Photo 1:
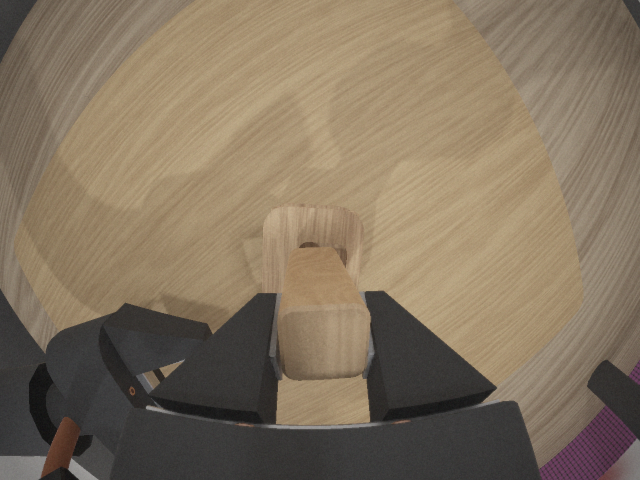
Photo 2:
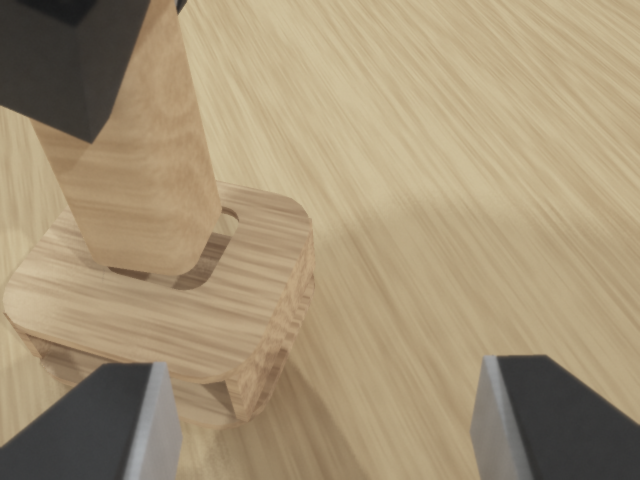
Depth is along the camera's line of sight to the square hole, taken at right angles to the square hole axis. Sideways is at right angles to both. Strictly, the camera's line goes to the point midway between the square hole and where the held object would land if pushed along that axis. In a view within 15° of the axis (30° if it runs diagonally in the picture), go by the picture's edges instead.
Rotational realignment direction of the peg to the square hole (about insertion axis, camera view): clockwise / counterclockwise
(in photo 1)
clockwise

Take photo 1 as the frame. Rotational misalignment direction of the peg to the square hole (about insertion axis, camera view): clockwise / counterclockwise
counterclockwise

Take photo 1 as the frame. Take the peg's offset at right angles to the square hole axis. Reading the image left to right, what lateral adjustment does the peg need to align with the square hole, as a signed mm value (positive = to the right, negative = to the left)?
+4.3 mm

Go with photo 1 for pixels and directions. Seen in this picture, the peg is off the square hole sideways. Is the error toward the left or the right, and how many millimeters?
Toward the left, 4.3 mm

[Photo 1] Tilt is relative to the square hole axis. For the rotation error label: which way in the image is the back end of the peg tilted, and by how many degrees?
Right, 3°

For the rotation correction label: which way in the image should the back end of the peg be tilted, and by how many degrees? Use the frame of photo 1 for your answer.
Left, 3°

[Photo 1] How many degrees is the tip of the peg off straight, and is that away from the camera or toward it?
2°, away from the camera

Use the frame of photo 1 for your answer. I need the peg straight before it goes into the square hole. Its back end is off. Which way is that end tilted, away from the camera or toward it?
Toward the camera.

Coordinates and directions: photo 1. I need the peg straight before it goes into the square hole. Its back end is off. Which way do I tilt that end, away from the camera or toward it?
Away from the camera.
